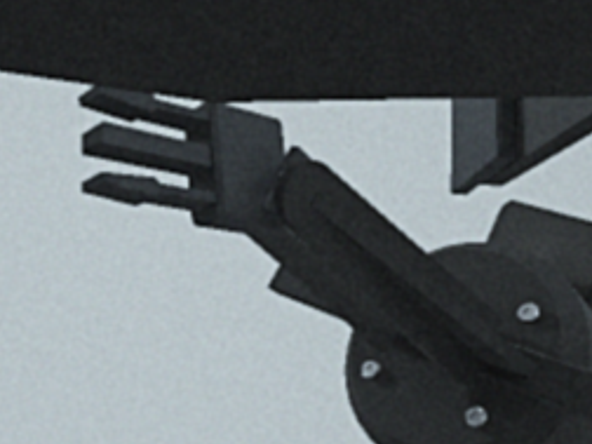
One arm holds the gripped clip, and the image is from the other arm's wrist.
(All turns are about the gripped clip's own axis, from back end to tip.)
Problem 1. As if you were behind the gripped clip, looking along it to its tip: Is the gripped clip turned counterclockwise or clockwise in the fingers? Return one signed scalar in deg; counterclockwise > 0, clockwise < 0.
-27
